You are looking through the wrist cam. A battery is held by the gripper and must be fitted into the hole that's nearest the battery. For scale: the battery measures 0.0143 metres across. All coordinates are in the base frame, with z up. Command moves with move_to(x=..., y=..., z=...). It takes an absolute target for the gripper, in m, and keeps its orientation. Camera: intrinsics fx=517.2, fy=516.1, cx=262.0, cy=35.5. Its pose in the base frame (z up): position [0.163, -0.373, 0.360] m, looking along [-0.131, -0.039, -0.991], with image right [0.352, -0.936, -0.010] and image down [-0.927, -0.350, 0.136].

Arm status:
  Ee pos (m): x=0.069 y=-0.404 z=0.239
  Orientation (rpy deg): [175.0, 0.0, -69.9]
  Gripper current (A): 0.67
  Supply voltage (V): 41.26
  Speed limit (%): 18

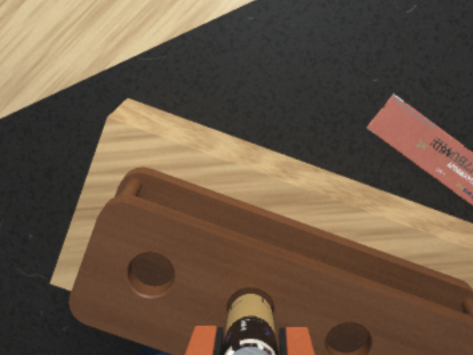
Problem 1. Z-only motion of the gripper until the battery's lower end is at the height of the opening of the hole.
move_to(x=0.069, y=-0.404, z=0.236)

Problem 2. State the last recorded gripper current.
0.67 A

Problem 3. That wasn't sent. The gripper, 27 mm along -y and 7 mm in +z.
move_to(x=0.069, y=-0.431, z=0.246)
